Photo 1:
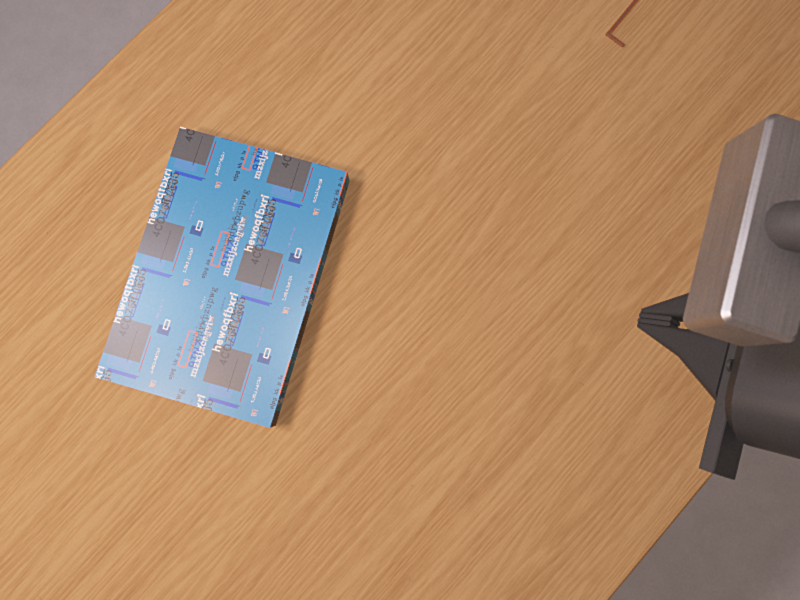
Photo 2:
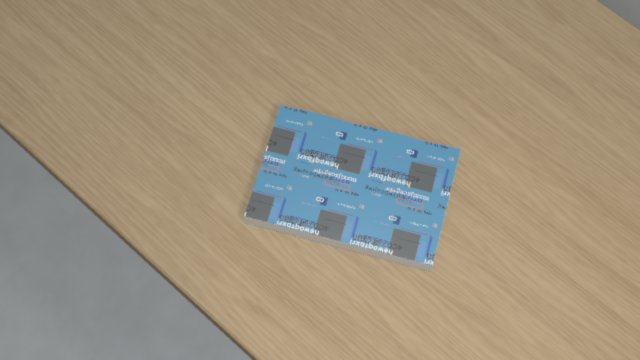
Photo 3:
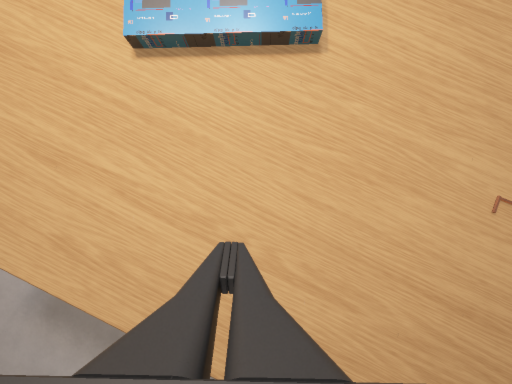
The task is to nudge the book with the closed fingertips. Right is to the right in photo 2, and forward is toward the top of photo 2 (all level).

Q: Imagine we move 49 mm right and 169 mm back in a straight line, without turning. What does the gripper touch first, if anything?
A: Nothing
